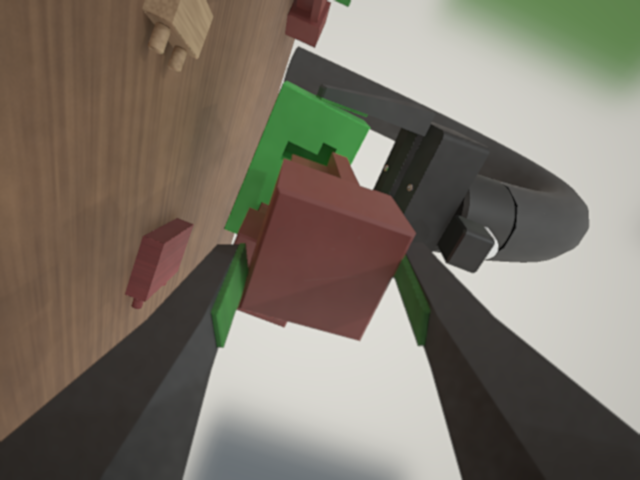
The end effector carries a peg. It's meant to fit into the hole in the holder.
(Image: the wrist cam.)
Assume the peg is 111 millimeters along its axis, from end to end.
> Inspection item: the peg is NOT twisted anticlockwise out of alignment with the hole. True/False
False

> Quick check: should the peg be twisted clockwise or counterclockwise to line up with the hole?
clockwise

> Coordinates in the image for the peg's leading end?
[313, 172]

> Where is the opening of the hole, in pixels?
[305, 160]

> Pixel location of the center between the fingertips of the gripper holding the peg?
[320, 256]

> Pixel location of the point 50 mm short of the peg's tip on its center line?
[316, 202]

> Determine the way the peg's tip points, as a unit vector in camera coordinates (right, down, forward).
[-0.04, -0.42, 0.91]

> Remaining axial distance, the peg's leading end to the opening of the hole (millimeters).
Unclear when looking along the axis: probably 9 to 34 mm. A look from the side would settle it.

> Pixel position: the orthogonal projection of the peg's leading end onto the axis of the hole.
[304, 172]

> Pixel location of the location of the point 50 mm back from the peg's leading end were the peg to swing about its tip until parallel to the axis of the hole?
[313, 202]

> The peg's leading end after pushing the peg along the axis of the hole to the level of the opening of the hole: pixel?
[313, 160]

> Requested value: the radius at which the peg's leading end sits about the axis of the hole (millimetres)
5.1 mm
